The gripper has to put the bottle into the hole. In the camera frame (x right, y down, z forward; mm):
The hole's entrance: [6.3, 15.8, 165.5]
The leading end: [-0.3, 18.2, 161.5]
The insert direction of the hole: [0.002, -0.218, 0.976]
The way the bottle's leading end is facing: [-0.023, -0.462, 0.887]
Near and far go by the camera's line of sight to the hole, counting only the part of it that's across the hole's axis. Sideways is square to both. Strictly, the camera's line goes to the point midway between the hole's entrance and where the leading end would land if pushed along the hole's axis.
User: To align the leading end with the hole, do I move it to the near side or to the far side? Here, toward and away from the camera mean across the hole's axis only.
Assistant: Near side
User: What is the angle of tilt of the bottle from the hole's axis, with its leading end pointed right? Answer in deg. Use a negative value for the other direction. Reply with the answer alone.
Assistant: -1
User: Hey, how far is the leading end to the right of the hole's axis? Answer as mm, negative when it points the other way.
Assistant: -6.7
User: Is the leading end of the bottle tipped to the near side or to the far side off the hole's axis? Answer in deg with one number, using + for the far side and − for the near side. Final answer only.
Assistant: -15
